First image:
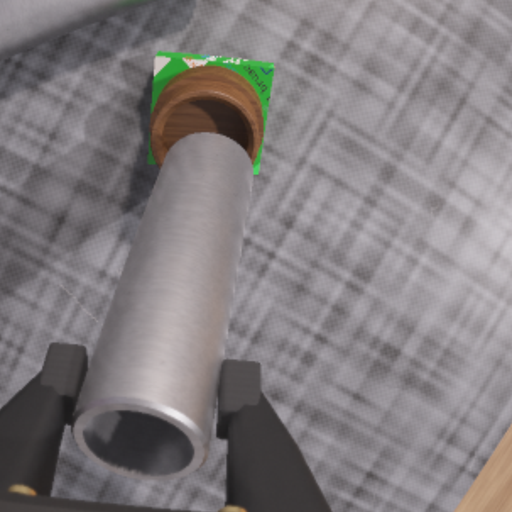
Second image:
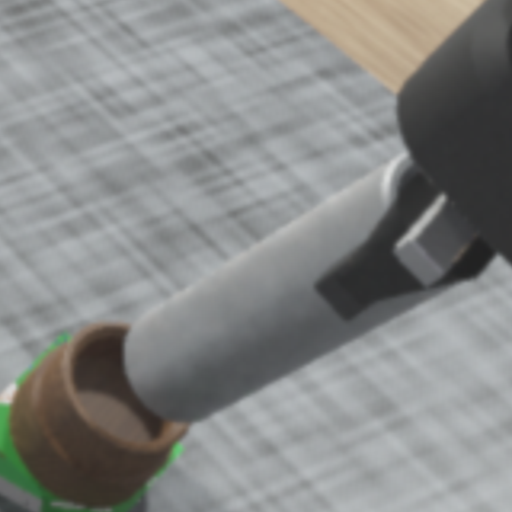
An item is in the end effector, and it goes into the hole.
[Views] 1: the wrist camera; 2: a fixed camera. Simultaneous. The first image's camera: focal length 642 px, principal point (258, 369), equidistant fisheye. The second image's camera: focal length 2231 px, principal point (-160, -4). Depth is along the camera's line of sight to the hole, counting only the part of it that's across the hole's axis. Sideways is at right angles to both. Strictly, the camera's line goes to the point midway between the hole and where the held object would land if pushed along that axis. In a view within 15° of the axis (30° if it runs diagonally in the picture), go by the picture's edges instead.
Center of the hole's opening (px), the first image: (204, 142)
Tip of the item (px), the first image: (208, 172)
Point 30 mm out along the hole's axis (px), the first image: (199, 176)
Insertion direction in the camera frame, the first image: [-0.02, -0.65, 0.76]
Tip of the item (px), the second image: (175, 366)
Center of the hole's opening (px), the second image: (129, 385)
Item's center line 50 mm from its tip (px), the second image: (287, 301)
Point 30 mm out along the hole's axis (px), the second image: (184, 329)
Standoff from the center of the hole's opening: 15 mm
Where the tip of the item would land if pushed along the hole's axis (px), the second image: (148, 393)
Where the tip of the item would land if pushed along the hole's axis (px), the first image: (210, 156)
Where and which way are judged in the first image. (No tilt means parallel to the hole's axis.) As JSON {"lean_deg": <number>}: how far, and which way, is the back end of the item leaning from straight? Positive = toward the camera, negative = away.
{"lean_deg": -9}
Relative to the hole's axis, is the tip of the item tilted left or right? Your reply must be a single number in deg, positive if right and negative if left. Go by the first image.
+5
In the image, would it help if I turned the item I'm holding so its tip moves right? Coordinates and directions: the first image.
No
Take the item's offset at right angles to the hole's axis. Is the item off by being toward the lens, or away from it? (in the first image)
Away from the lens, 5 mm.
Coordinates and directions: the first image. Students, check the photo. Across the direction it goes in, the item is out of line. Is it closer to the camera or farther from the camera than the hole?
Farther
